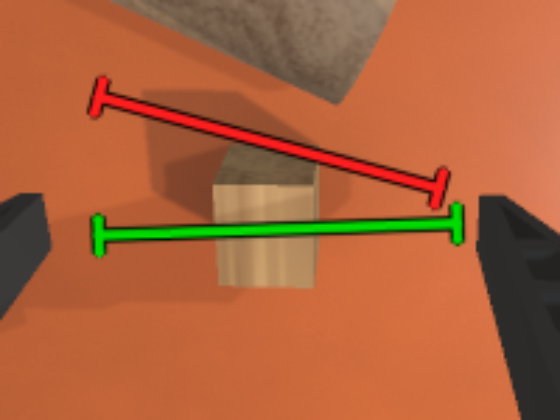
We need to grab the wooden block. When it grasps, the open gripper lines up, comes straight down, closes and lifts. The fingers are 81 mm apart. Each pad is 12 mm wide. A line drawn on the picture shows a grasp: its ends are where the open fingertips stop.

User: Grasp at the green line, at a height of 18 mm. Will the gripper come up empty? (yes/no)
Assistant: no
